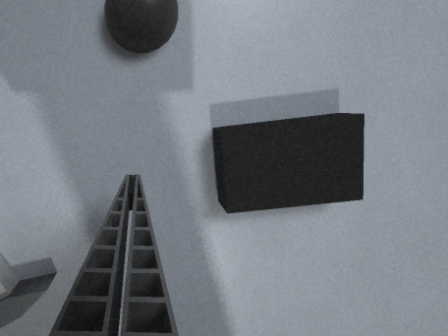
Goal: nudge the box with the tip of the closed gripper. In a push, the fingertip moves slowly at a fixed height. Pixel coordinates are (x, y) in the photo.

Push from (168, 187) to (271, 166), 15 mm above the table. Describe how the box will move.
It slides along with almost no turn.
